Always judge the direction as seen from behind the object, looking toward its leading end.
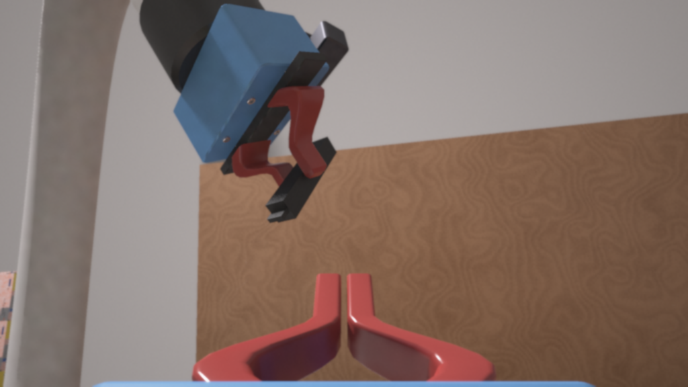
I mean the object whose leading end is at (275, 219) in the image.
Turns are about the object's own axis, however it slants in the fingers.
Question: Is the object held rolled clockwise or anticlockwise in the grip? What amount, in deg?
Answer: anticlockwise, 23°
